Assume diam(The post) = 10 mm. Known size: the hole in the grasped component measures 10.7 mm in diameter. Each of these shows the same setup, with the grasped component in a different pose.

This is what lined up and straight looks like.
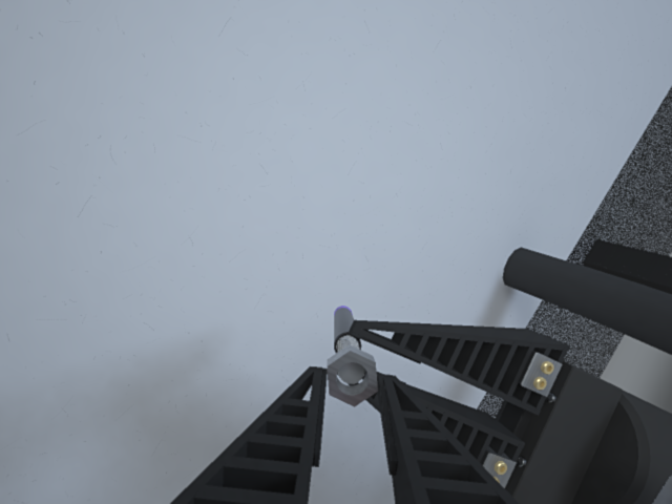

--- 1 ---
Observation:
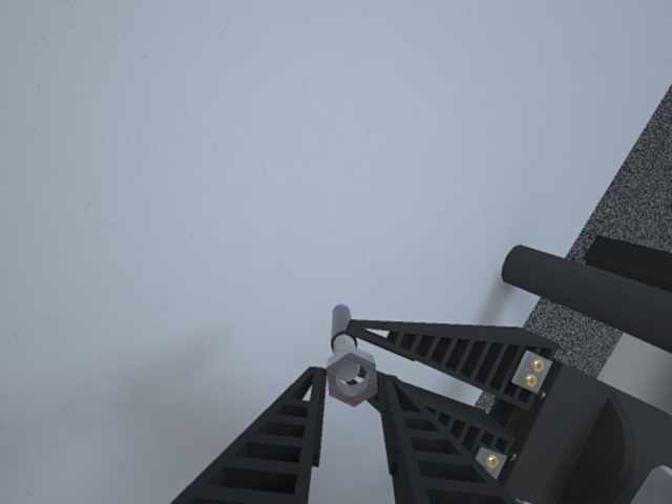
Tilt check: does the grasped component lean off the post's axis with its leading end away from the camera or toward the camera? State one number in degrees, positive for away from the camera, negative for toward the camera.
-3
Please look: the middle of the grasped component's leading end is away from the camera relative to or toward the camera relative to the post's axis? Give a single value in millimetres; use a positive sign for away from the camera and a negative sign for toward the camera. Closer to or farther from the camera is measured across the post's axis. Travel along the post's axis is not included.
-1.2
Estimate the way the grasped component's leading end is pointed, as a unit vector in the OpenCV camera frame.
[0.01, -0.04, 1.00]
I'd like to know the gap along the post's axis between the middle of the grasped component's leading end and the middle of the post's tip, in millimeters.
5.9

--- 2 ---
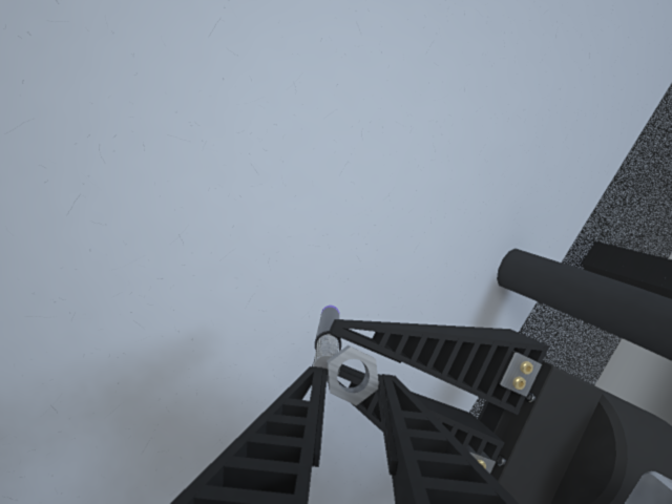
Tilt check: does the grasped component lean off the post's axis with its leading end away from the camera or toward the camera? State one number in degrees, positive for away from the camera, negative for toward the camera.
9
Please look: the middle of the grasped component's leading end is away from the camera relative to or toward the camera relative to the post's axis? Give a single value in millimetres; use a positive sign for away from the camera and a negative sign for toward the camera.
1.0
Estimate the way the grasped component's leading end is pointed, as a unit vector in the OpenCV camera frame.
[-0.09, 0.18, 0.98]
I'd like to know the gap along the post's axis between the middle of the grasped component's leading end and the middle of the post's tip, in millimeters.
1.6

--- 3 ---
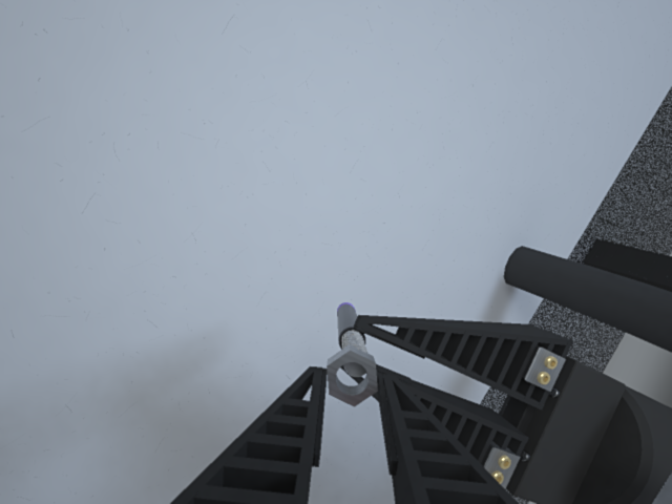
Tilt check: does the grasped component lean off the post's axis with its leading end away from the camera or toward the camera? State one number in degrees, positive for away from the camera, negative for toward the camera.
1
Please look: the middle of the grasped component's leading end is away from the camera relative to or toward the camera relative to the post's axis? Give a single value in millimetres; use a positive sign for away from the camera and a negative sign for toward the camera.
1.8
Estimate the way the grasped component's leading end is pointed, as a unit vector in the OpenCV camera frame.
[0.01, 0.03, 1.00]
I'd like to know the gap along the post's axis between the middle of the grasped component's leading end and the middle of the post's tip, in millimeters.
0.8

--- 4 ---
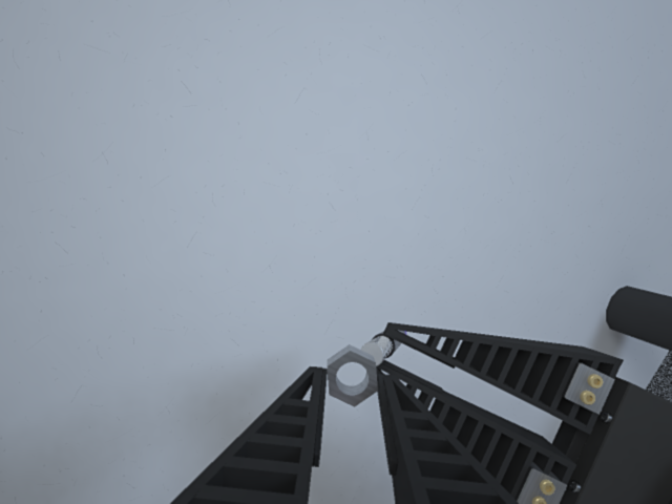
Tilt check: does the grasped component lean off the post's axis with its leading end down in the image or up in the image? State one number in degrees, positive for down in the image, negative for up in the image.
-8
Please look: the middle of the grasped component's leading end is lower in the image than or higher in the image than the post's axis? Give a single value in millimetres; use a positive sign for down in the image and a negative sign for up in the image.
3.3
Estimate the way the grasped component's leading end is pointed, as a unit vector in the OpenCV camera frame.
[0.00, 0.02, 1.00]
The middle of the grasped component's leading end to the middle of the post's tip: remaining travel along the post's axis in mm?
Hard to tell when looking along the axis: roughly 17 to 33 mm. A look from the side would help.

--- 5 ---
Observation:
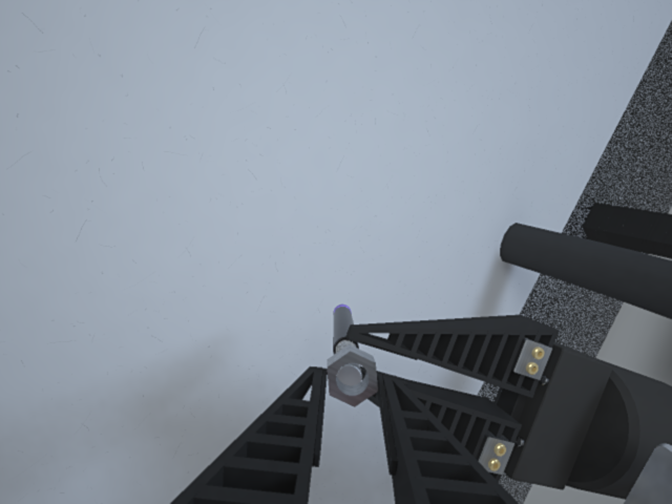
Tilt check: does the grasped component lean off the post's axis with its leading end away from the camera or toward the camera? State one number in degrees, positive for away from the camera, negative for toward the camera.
1
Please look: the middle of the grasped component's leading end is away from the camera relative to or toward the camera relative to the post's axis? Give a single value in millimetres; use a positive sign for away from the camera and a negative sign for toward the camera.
-5.6
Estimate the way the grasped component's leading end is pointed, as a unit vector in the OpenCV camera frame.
[-0.01, -0.01, 1.00]
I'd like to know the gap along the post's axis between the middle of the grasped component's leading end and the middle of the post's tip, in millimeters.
7.9
